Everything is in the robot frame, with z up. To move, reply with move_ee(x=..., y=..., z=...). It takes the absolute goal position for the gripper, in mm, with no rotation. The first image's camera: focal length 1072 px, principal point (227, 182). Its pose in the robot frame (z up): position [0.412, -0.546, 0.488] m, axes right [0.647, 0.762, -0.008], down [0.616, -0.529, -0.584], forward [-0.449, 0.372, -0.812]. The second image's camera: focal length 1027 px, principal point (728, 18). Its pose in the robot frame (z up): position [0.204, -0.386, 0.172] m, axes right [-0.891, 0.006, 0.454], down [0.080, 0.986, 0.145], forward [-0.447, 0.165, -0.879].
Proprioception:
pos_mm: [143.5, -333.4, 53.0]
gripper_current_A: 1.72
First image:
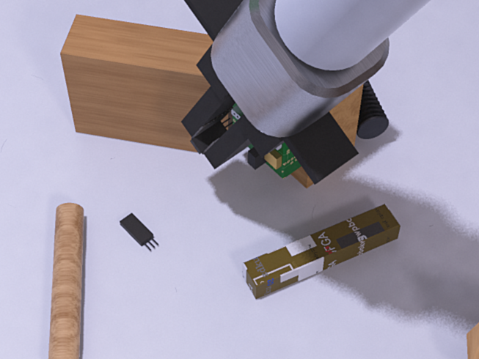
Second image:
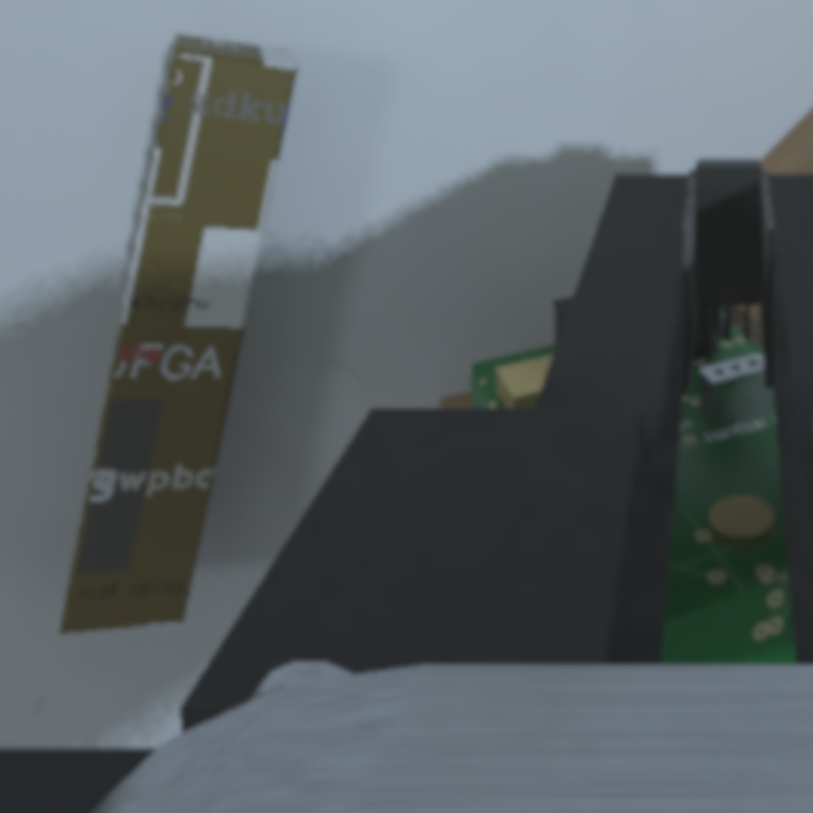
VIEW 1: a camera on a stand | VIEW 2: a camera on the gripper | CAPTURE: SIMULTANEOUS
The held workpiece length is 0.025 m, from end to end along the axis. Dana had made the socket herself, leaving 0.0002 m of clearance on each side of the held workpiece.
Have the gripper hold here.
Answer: move_ee(x=143.5, y=-333.4, z=53.0)
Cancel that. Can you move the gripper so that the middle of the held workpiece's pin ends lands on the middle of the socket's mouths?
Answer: move_ee(x=143.0, y=-329.9, z=54.4)
